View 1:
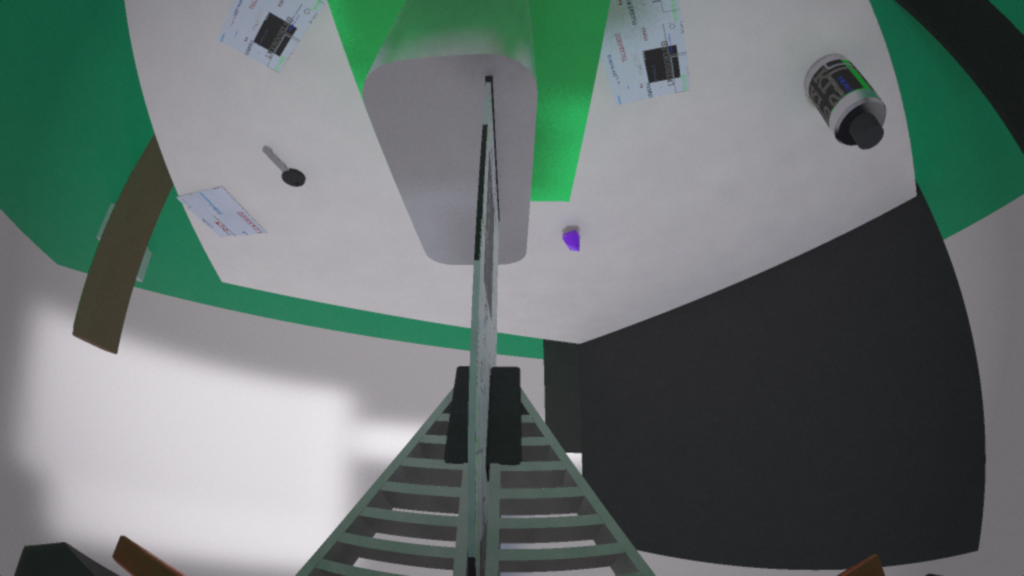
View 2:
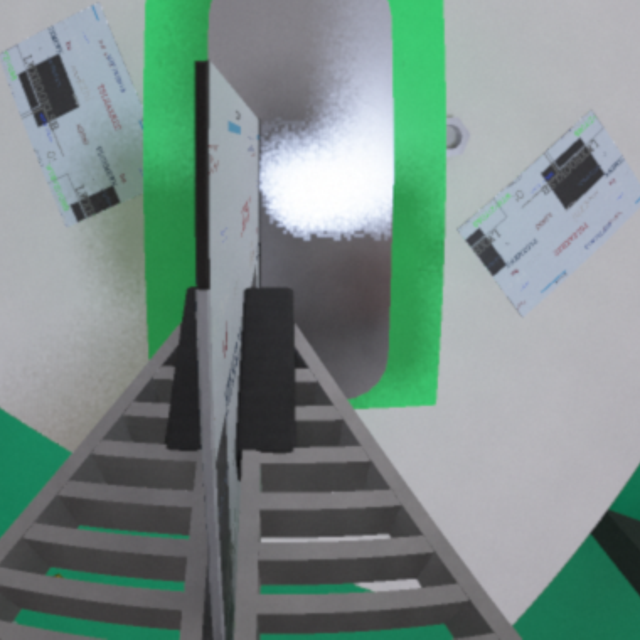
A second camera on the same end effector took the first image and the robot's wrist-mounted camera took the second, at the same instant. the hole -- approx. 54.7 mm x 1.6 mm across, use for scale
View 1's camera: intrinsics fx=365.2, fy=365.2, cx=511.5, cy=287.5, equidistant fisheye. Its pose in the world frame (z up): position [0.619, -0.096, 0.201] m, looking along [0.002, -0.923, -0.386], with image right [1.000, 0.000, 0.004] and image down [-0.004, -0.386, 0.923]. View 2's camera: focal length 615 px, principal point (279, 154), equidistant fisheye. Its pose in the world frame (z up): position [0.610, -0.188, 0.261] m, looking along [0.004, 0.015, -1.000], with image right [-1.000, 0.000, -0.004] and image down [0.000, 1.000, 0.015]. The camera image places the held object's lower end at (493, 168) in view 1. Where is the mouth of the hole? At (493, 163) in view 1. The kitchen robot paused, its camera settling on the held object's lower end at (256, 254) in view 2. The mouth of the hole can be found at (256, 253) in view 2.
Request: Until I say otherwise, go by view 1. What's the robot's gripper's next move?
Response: It's lined up and straight, so slide it straight in.
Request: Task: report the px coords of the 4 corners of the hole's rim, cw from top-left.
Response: (485, 78), (492, 78), (499, 220), (494, 220)
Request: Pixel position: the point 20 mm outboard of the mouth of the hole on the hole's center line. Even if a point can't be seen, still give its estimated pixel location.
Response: (491, 229)
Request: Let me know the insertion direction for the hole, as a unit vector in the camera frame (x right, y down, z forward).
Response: [0.00, -0.92, 0.39]
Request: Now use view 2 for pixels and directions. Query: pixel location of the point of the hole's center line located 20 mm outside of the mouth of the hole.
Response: (252, 273)
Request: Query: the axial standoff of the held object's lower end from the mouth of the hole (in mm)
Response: 1.7
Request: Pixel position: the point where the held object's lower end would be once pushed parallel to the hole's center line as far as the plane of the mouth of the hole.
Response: (256, 253)
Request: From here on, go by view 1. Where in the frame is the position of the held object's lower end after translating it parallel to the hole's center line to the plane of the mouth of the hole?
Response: (493, 163)
